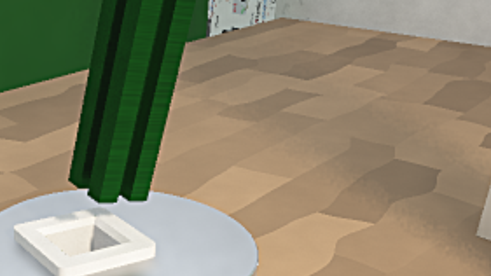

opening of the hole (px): (83, 235)
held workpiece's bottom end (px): (107, 190)
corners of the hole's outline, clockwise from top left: (43, 230), (93, 218), (123, 240), (71, 253)
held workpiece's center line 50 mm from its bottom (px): (139, 43)
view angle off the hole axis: 65 degrees
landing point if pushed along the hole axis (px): (106, 227)

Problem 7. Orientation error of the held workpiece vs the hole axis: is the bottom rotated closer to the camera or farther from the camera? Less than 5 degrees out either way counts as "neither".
neither

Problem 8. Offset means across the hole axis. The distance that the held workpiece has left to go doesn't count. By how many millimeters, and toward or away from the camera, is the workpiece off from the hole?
6.9 mm away from the camera.

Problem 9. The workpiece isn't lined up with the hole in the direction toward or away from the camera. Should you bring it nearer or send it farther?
Nearer

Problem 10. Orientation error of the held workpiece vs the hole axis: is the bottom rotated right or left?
left

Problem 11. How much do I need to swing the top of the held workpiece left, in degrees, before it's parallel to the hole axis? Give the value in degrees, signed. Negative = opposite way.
10

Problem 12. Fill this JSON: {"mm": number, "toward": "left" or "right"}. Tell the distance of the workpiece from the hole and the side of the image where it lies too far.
{"mm": 7.9, "toward": "right"}
